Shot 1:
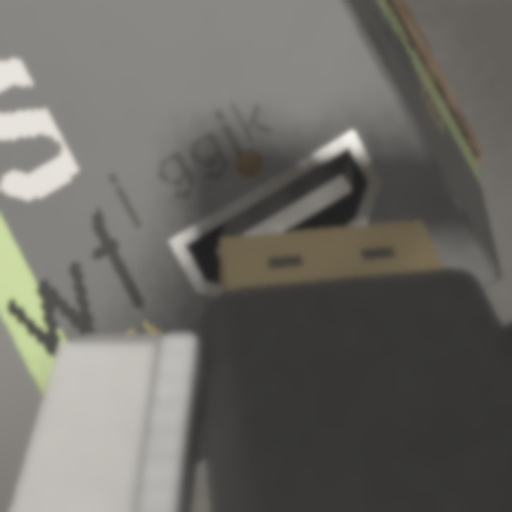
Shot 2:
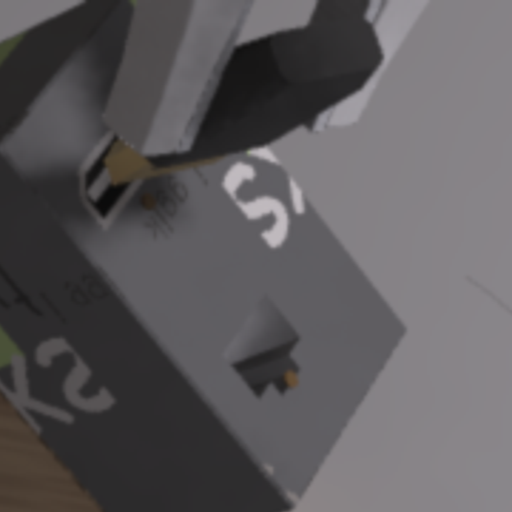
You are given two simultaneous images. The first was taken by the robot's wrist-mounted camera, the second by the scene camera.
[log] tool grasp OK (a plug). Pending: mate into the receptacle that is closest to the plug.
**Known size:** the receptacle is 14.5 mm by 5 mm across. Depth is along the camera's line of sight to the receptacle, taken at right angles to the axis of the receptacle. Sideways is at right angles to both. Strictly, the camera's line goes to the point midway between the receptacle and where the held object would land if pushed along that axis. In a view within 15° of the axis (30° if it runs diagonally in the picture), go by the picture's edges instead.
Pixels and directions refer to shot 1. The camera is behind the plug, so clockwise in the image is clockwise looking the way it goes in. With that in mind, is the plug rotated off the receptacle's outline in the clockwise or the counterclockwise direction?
It's rotated off in the clockwise direction.
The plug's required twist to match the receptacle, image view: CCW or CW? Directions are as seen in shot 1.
CCW
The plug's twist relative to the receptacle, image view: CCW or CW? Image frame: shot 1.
CW
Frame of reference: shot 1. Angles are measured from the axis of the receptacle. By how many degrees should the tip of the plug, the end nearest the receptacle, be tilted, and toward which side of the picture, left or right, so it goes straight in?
11° to the right
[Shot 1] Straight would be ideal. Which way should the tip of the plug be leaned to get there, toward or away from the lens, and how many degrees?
Away from the lens, 2°
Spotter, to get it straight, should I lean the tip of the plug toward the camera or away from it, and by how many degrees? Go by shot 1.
Away from the camera, 2°
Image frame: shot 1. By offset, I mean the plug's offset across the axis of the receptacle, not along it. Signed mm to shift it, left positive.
3 mm
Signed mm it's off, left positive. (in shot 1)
-3 mm
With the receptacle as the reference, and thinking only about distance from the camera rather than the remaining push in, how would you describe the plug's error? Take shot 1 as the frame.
Closer to the camera than the target
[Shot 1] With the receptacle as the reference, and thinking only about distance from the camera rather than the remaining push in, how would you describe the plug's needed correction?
Further from the camera
